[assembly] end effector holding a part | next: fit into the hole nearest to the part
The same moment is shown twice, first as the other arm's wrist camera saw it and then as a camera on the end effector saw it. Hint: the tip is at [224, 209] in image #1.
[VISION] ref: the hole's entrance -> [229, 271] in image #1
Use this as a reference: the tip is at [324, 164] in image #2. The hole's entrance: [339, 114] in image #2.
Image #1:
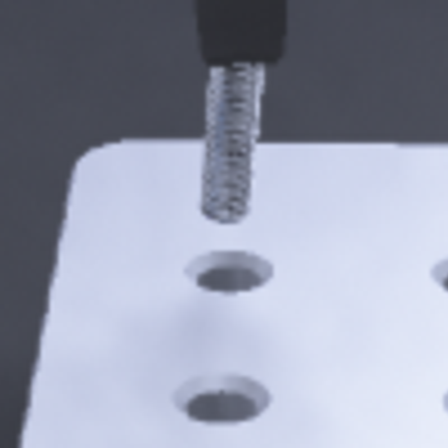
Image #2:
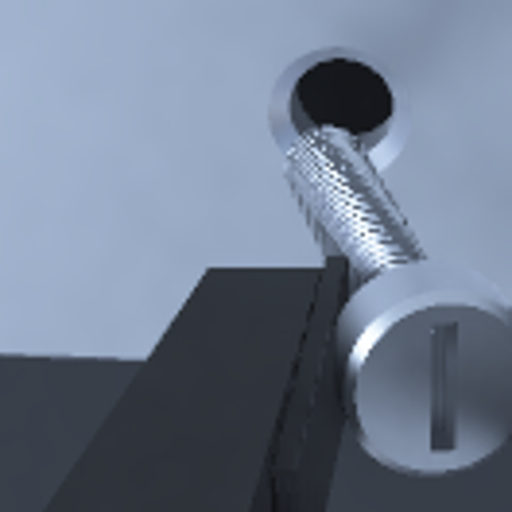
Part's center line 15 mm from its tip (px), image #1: [234, 92]
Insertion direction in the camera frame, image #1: [0.00, 0.92, 0.40]
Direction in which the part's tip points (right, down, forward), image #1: [-0.05, 0.77, 0.64]
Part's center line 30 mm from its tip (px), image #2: [426, 355]
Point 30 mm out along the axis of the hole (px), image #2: [272, 328]
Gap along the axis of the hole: 6.8 mm
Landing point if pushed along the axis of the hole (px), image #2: [337, 122]
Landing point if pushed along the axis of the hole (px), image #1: [224, 270]
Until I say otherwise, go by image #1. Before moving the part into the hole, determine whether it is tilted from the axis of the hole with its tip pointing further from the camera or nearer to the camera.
Further
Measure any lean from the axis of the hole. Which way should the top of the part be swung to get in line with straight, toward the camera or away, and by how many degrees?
Away from the camera, 16°
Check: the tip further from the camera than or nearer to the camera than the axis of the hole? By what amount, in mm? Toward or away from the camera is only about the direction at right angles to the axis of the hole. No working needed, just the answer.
Further, 0.1 mm
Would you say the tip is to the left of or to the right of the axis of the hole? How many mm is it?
Left, 0.5 mm
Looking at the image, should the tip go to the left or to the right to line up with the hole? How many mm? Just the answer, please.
Right, 0.5 mm
